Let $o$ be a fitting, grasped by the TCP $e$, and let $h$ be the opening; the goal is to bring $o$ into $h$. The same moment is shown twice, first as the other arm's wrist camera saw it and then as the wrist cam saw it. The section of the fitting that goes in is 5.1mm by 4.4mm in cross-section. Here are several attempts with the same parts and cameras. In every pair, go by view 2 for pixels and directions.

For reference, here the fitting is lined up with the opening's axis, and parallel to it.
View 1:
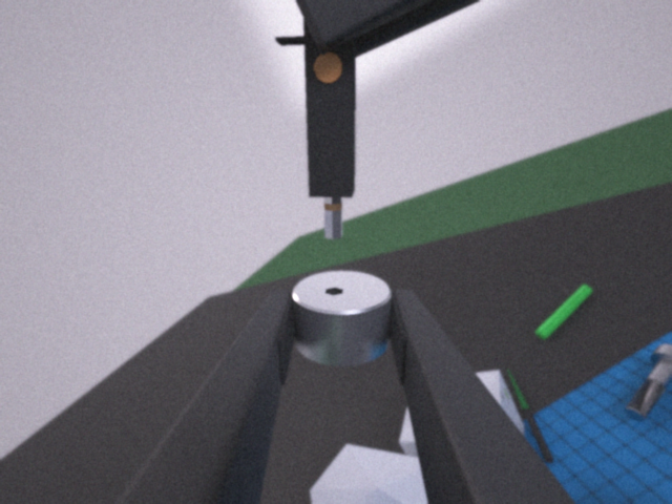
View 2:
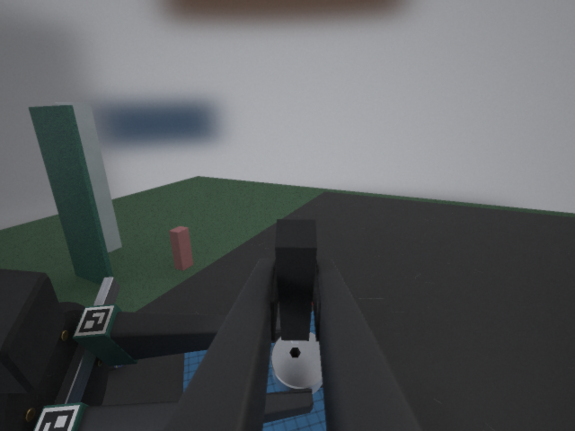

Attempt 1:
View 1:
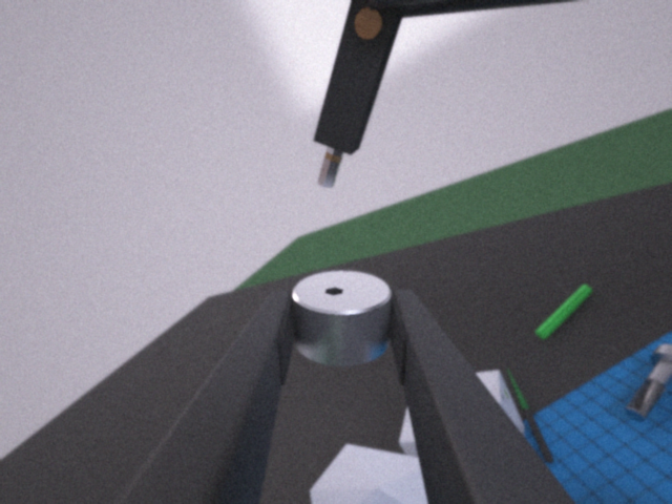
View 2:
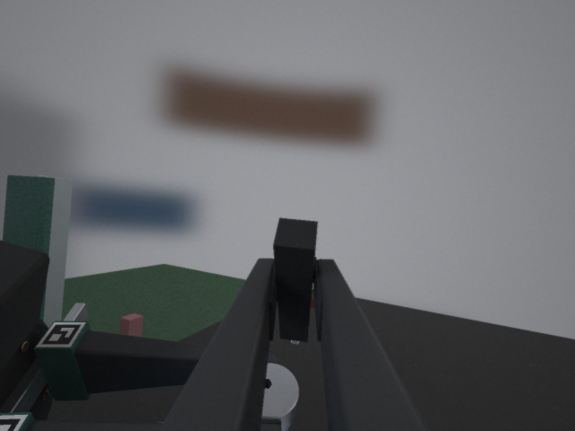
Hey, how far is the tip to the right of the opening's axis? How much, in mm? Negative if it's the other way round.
+10.0
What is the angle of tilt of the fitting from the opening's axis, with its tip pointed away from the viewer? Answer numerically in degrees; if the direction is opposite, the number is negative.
+19
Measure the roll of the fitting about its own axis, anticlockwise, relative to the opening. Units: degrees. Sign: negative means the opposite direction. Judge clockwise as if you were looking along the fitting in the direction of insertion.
-7
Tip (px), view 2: [295, 339]
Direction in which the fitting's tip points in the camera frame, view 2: [0.01, 0.70, 0.72]

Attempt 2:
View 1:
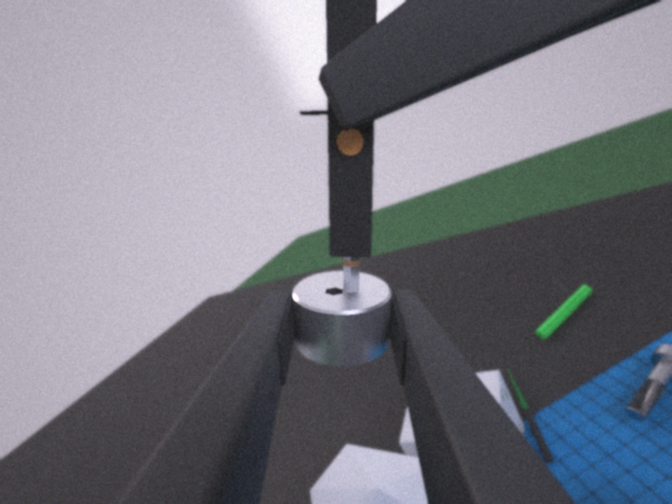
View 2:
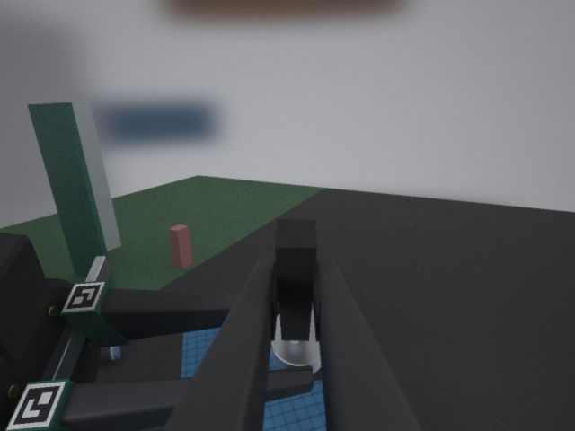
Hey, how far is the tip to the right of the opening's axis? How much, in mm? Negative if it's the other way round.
+0.3
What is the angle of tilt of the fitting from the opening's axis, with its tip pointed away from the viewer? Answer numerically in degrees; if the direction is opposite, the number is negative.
0
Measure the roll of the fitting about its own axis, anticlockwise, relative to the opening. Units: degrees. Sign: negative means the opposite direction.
0
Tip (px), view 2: [295, 339]
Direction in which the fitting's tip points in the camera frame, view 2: [0.01, 0.70, 0.72]

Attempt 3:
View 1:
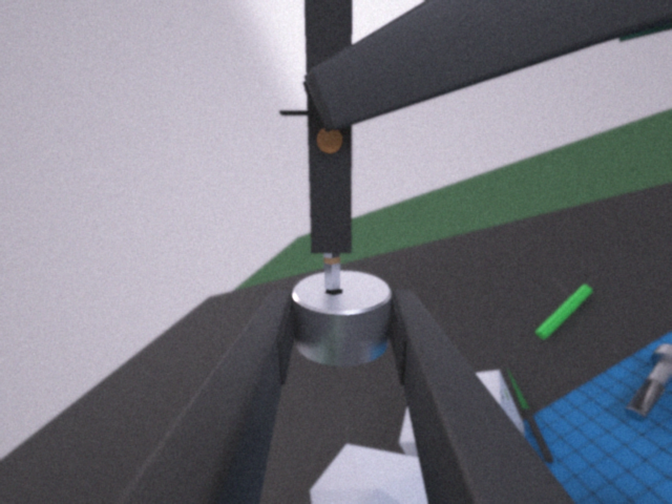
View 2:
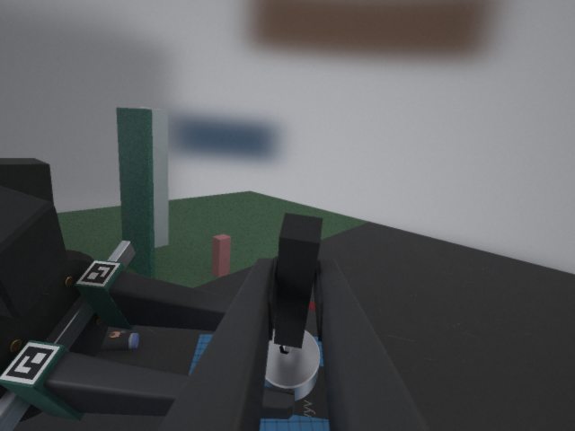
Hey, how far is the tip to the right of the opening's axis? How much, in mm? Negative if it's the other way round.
+1.3
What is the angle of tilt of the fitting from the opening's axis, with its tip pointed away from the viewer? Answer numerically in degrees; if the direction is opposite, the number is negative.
0
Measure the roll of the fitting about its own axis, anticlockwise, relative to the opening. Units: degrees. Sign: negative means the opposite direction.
+5
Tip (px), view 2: [288, 346]
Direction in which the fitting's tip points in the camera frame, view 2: [-0.05, 0.75, 0.66]

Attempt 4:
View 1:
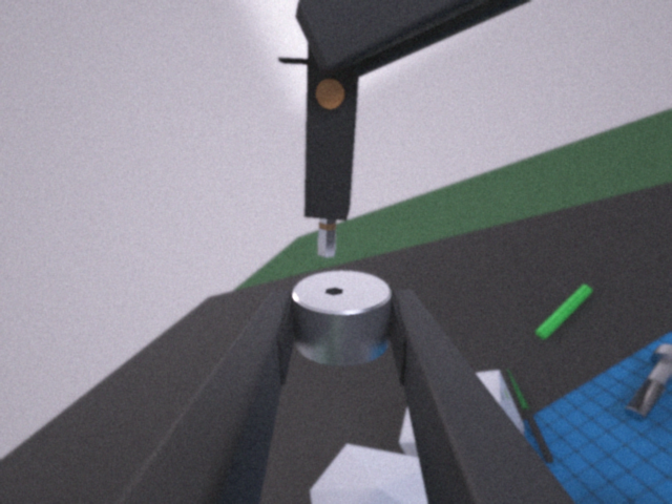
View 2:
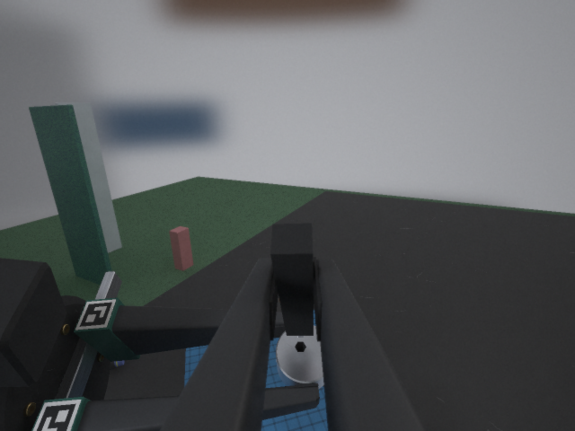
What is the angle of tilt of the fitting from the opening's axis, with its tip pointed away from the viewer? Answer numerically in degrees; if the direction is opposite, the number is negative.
+4
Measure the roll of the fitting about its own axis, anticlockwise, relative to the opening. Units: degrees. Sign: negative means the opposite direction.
0
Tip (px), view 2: [300, 333]
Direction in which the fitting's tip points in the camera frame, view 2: [0.07, 0.65, 0.76]

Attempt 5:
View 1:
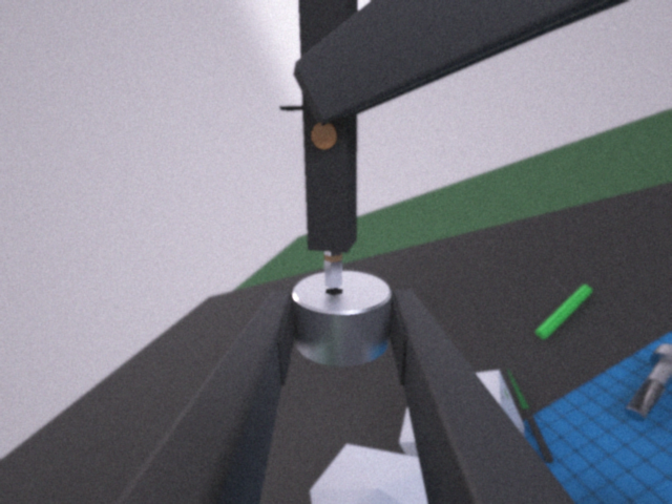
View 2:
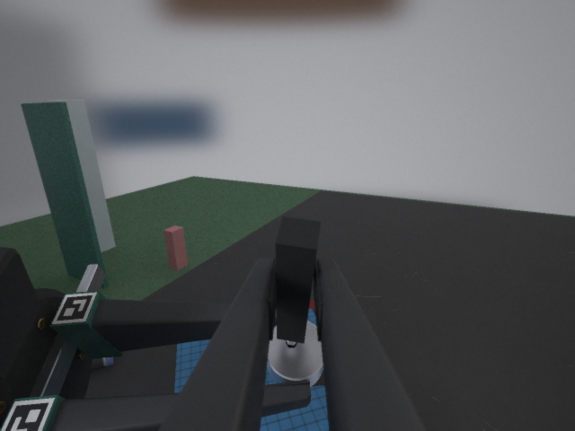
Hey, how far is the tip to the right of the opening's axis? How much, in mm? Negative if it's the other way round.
+0.1
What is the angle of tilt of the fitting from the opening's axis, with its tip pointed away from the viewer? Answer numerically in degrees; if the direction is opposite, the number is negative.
0
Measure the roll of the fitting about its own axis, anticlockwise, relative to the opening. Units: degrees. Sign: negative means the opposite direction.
-9
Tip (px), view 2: [291, 340]
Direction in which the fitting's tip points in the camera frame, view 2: [-0.02, 0.70, 0.71]
